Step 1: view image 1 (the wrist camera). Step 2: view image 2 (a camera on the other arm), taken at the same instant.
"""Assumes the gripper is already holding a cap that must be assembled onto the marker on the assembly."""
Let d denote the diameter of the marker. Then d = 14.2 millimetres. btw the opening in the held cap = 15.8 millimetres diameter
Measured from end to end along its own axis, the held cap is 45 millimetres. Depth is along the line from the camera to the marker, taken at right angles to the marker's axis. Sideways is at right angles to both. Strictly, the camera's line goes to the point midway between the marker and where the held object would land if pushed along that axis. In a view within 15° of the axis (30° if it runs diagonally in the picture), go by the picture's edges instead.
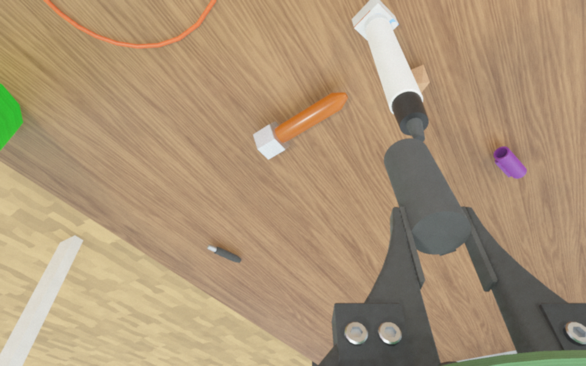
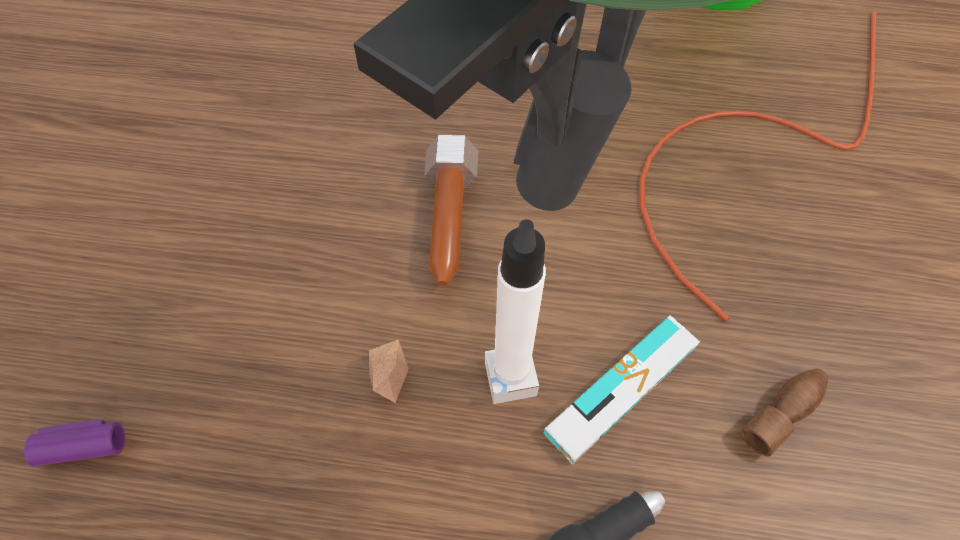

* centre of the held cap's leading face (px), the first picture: [406, 157]
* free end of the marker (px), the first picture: [419, 139]
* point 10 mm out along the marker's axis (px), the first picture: [425, 154]
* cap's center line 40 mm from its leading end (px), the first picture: [435, 223]
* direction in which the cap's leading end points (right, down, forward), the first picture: [0.02, -0.58, 0.82]
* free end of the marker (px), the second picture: [526, 225]
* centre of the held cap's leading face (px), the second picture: [547, 183]
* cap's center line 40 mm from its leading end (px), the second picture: [586, 95]
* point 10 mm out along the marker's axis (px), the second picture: [528, 206]
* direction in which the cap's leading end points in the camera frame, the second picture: [-0.15, 0.40, 0.91]
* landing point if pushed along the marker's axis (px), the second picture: [543, 206]
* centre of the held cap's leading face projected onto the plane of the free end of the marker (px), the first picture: [400, 139]

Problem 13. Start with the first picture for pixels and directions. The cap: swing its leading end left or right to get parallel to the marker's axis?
right

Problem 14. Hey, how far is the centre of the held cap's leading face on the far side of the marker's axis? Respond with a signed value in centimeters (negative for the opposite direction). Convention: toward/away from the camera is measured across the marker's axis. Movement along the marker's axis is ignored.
-0.39

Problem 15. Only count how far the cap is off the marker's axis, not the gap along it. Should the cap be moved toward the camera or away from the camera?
away from the camera

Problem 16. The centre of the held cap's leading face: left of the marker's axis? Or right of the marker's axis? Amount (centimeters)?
left, 0.75 cm

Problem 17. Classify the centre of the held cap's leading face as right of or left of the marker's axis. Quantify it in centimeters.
left, 0.75 cm

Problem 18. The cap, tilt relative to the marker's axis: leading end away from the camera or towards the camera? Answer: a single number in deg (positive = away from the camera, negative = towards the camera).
9

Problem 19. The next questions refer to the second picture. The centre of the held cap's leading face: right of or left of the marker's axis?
right

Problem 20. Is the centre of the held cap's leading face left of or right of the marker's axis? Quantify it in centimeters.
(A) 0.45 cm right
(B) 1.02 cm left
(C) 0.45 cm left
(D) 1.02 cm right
A
